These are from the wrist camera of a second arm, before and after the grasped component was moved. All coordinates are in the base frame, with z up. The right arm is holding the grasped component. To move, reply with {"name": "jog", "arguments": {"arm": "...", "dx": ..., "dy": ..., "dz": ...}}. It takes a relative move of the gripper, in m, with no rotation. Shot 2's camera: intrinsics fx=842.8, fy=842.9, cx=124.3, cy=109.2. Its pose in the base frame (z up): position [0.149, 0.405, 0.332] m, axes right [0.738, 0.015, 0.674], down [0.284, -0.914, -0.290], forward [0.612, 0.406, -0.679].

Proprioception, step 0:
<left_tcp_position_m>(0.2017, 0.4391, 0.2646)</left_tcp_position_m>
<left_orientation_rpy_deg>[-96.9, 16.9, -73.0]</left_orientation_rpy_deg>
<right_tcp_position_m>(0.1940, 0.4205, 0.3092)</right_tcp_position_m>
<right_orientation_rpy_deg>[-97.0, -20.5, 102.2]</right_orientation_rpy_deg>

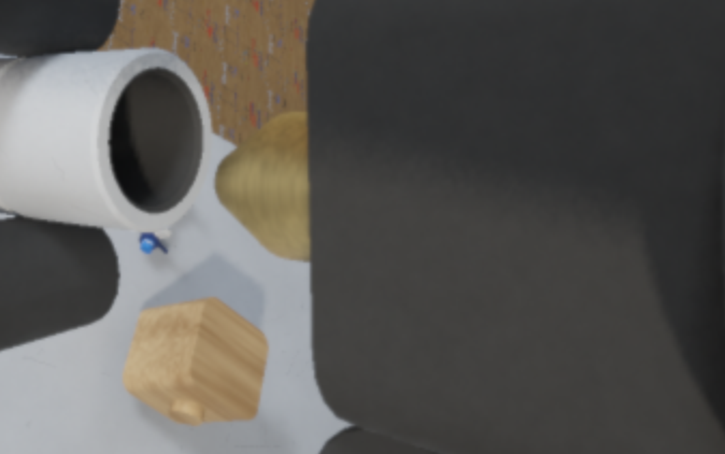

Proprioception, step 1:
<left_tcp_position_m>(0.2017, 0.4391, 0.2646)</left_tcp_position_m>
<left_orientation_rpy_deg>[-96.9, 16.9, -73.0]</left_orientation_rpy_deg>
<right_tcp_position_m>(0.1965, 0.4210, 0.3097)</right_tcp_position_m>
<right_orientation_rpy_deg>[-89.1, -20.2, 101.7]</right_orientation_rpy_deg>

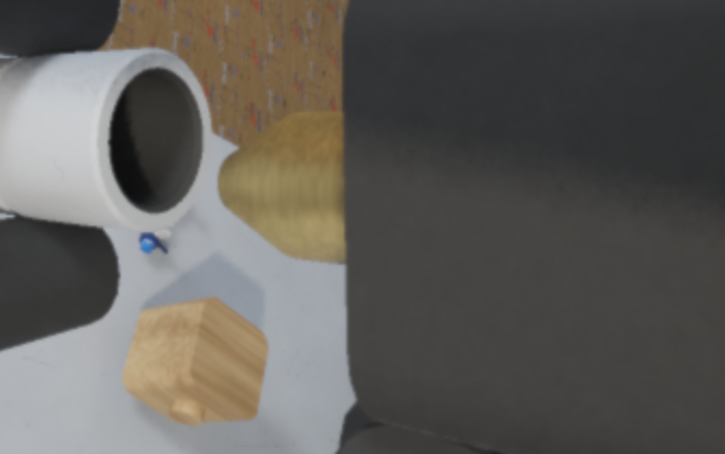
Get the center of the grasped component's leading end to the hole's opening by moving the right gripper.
{"name": "jog", "arguments": {"arm": "right", "dx": 0.0017, "dy": 0.0069, "dz": -0.0103}}
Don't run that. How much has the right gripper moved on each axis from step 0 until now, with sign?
(0.0025, 0.0005, 0.0005)
